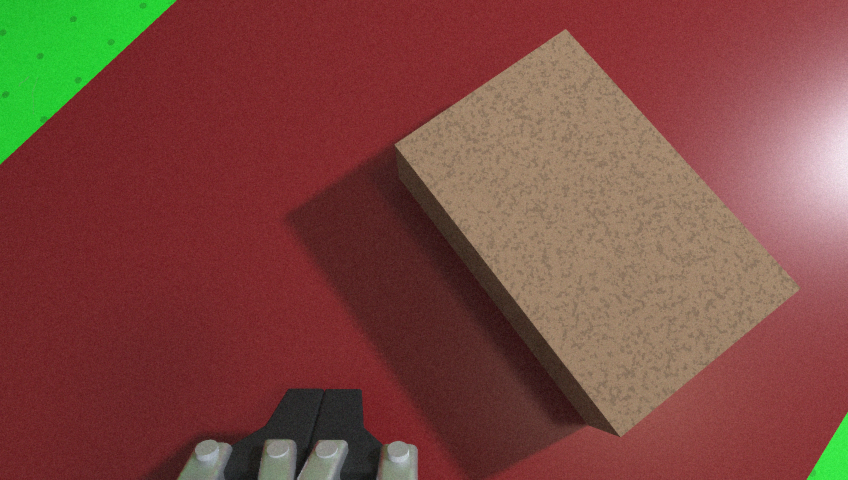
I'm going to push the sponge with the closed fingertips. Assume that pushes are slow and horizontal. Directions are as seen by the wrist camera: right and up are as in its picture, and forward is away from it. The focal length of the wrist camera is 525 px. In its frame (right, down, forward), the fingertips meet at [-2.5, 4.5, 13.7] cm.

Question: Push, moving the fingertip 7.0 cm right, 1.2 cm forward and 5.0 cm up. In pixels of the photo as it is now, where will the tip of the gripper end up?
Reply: [581, 221]

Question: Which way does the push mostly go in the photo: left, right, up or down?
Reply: right

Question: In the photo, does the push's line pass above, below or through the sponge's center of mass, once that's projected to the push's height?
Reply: Through it

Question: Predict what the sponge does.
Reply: It slides along with almost no turn.
